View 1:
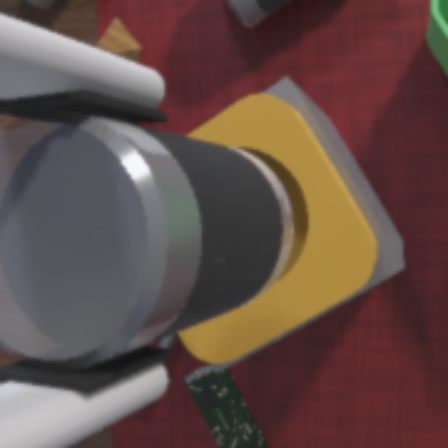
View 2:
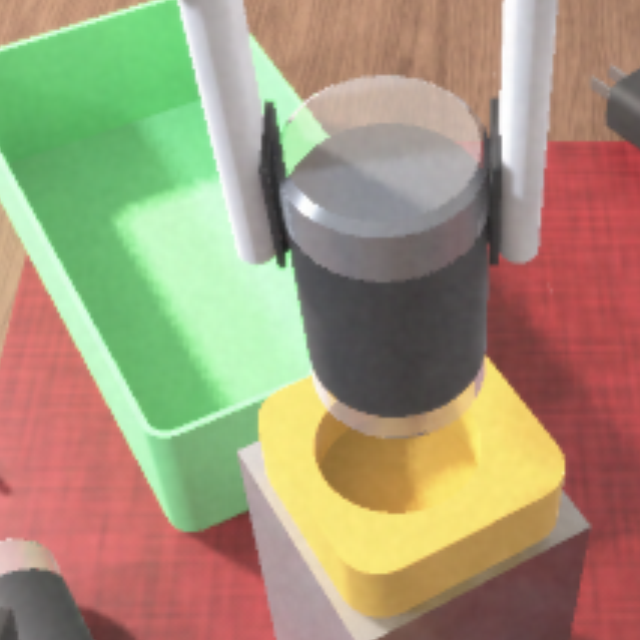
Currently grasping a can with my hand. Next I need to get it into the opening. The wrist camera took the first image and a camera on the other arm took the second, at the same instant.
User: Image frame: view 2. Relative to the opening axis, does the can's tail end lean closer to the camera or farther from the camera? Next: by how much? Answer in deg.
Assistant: Closer, 6 degrees
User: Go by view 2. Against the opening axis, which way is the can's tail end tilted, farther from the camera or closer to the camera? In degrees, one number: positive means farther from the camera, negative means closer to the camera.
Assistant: -6
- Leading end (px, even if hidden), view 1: [215, 228]
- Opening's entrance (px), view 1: [235, 220]
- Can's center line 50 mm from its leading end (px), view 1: [118, 235]
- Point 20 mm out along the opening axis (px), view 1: [217, 223]
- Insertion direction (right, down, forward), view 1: [0.43, -0.07, 0.90]
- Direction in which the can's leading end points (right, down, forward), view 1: [0.52, -0.05, 0.85]
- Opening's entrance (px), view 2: [397, 443]
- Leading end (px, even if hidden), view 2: [399, 369]
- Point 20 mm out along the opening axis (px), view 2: [396, 394]
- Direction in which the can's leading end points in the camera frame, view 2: [0.00, 0.51, 0.86]
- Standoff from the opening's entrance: 27.5 mm
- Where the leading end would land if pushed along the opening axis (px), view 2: [401, 438]
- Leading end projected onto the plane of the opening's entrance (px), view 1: [241, 223]
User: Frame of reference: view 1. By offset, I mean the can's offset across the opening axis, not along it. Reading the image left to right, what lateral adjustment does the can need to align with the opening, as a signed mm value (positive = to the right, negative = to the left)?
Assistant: -1.6 mm
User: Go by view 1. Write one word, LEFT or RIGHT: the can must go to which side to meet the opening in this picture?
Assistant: LEFT
